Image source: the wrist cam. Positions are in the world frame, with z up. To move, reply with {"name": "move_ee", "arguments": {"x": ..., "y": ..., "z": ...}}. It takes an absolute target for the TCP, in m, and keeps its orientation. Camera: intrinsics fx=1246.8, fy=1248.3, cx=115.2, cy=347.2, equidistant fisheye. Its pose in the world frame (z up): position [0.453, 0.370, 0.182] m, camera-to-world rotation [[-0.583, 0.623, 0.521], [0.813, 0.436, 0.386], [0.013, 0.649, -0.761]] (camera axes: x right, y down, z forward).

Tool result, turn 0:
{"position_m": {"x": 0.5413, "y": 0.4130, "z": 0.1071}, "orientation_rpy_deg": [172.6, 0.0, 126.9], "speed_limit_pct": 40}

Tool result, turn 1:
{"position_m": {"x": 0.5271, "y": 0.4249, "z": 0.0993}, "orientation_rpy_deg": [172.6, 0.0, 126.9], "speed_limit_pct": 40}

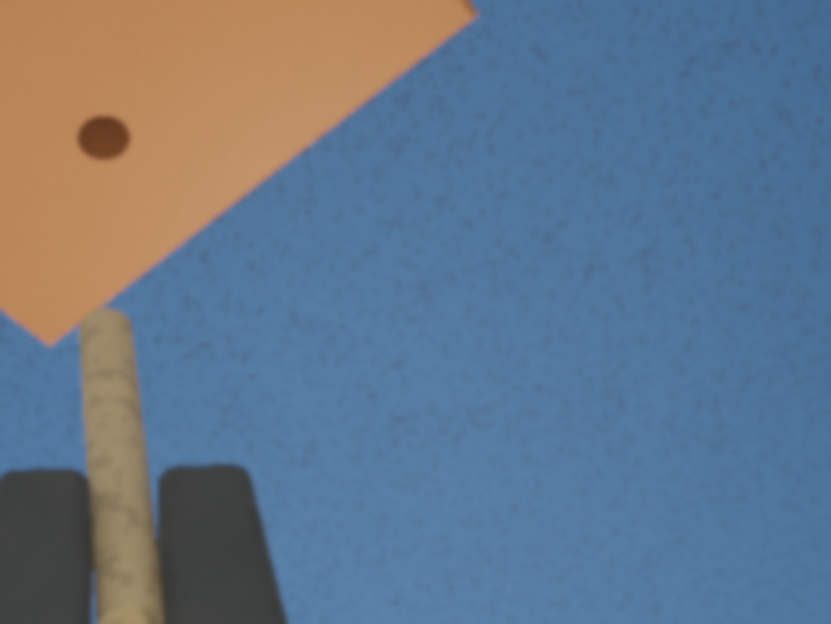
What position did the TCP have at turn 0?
{"x": 0.5413, "y": 0.4130, "z": 0.1071}
